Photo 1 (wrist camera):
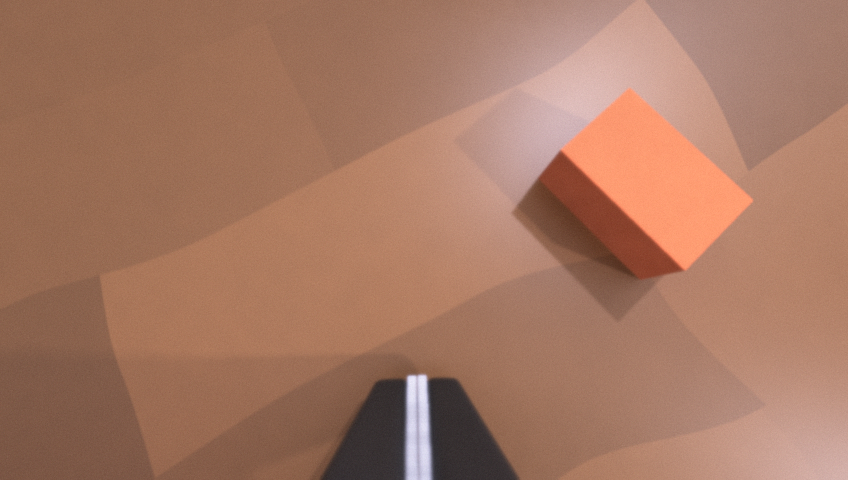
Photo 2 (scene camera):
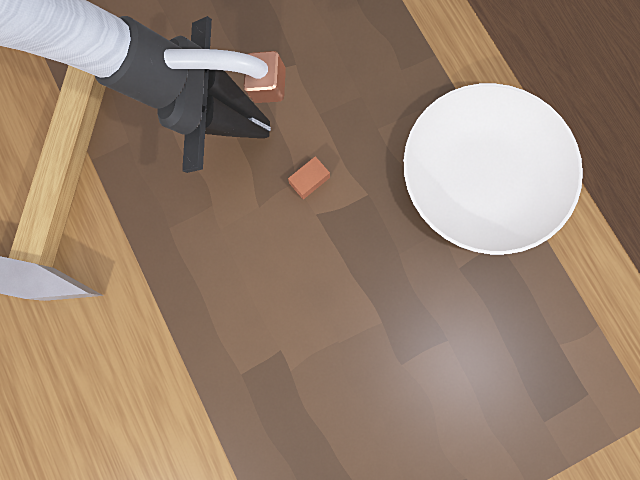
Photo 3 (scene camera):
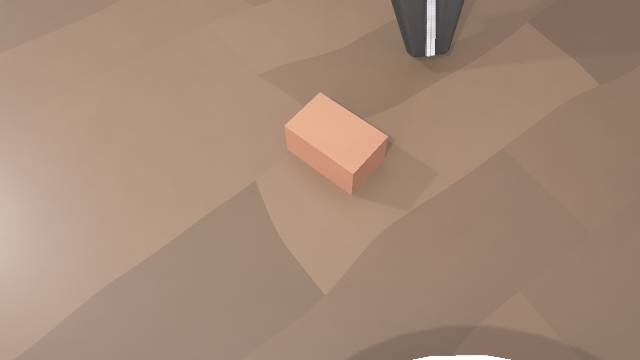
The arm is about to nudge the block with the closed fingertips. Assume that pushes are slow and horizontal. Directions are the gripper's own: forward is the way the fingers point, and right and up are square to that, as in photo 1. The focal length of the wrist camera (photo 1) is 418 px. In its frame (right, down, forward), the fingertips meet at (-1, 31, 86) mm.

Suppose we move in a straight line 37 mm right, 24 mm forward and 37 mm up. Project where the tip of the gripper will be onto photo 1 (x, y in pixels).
(577, 184)

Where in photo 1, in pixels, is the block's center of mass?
(635, 188)

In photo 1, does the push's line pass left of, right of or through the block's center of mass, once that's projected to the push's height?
Left of it

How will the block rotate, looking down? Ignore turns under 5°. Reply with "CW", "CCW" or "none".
CW

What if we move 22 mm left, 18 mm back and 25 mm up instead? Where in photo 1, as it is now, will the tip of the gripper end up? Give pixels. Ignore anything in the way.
(258, 346)

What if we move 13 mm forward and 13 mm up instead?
(415, 305)
